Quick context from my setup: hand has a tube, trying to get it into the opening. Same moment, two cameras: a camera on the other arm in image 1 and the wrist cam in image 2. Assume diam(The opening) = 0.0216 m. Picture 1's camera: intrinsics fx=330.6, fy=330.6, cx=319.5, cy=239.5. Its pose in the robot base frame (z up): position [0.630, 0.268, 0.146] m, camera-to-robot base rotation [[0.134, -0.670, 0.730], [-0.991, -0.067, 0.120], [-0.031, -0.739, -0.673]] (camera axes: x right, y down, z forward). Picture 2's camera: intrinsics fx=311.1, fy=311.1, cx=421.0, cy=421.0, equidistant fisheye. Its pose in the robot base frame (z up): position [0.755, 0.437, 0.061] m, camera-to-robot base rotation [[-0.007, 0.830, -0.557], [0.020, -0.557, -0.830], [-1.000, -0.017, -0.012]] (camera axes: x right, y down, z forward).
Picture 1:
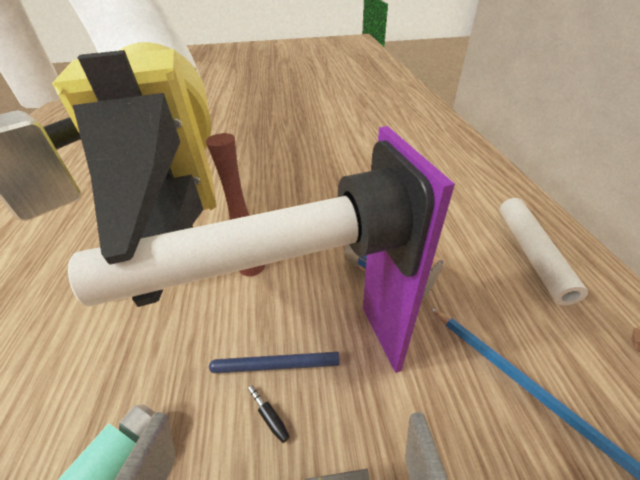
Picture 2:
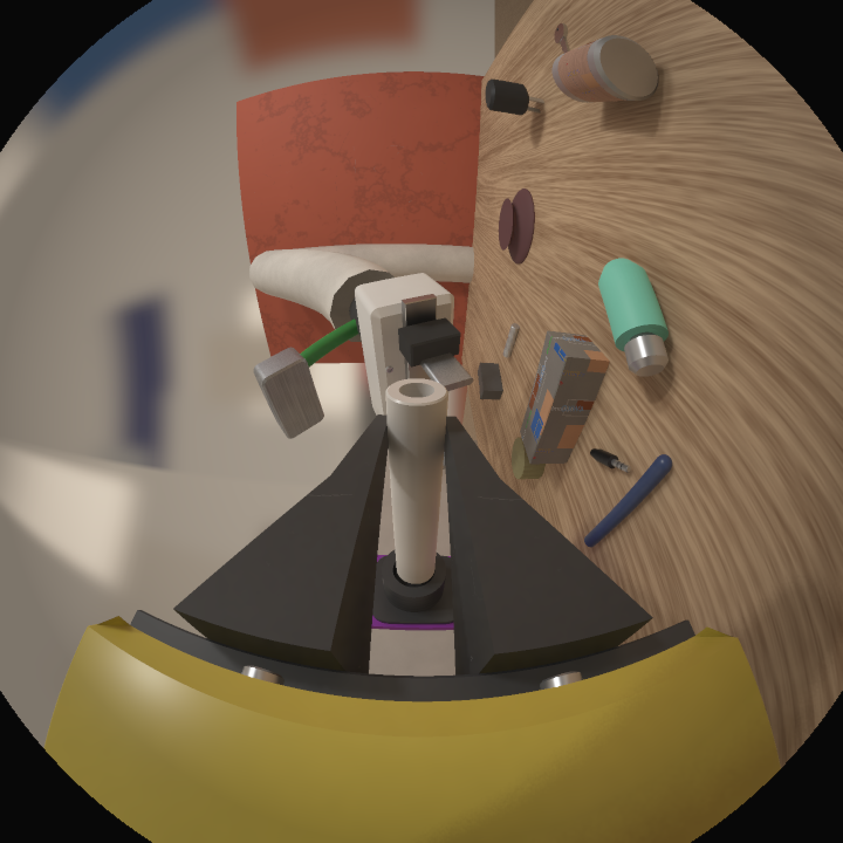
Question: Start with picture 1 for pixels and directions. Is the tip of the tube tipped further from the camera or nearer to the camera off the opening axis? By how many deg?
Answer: 0°
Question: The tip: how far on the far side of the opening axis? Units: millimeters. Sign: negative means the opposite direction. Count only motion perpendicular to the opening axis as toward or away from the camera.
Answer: 0
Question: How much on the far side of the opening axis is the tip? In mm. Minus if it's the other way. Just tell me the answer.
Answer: 0
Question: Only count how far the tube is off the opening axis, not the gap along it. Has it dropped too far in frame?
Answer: Yes
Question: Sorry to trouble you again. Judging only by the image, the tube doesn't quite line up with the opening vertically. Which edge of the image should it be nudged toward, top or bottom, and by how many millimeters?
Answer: Top, 1 mm
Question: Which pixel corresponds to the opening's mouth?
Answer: (351, 216)
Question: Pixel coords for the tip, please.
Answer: (348, 219)
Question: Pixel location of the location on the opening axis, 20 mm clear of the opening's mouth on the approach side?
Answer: (304, 227)
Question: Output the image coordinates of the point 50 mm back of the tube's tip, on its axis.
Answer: (224, 247)
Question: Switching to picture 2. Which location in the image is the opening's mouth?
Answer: (413, 569)
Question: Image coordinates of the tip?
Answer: (415, 567)
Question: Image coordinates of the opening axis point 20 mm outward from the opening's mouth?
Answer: (414, 547)
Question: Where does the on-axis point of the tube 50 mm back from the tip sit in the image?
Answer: (416, 500)
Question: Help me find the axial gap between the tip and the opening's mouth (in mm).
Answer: 1 mm
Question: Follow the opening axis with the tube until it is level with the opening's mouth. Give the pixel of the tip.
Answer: (415, 569)
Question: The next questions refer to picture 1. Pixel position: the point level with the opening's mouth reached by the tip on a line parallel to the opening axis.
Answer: (351, 219)
